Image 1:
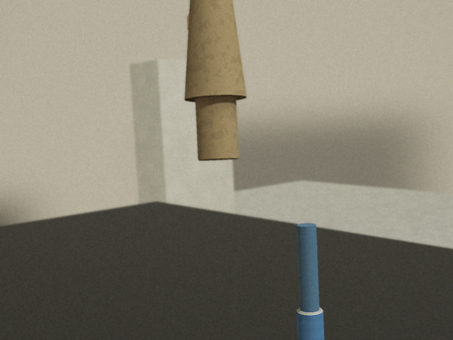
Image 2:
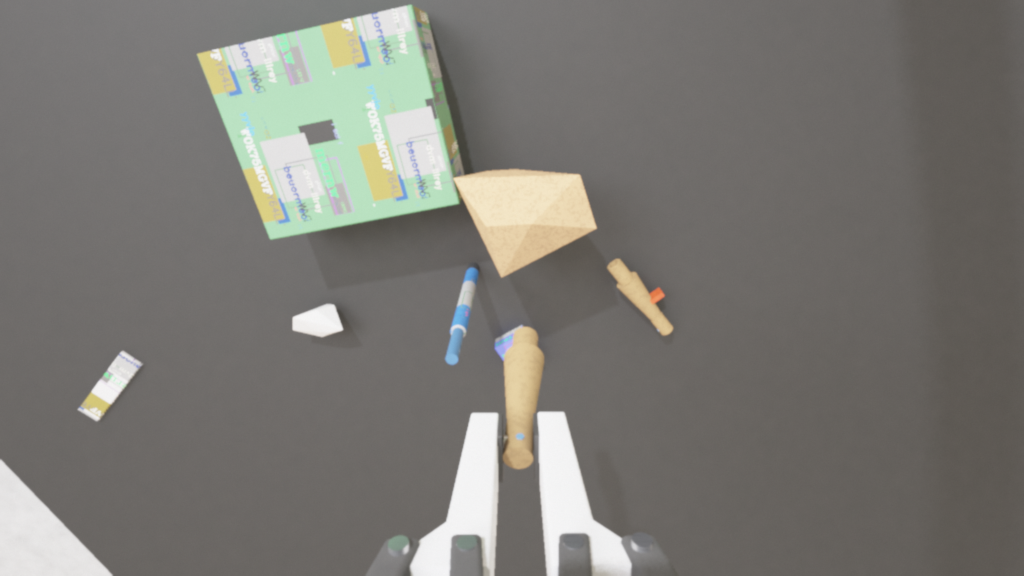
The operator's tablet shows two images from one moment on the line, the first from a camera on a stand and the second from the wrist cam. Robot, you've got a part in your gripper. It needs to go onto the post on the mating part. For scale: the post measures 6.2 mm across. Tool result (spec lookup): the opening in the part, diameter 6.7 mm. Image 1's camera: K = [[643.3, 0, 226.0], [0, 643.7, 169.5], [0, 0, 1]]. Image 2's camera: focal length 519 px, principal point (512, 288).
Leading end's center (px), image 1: (218, 159)
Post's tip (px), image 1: (306, 224)
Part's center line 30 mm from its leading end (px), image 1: (213, 46)
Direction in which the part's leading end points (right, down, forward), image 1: [0.05, 1.00, -0.01]
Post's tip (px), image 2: (451, 359)
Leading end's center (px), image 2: (525, 336)
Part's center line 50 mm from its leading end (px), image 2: (520, 417)
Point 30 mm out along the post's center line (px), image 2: (443, 393)
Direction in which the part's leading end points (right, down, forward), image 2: [0.06, -0.49, 0.87]
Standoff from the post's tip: 0.0258 m
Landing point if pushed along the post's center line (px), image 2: (525, 311)
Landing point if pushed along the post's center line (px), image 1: (223, 256)
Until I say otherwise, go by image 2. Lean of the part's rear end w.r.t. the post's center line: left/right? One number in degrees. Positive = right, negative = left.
-1
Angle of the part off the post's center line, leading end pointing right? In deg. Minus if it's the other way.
1
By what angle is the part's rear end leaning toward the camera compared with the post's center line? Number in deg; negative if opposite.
-6
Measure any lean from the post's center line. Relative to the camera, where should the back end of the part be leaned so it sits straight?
Toward the camera
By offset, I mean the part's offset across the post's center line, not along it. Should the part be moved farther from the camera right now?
Yes
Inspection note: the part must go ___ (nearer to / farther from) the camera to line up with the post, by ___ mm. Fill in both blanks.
Farther from, 31.7 mm
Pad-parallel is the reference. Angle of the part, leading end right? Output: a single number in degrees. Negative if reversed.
3
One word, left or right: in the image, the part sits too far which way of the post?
right
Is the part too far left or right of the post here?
right
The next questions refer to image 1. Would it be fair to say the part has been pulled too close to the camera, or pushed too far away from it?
pulled
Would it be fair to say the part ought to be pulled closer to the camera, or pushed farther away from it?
pushed
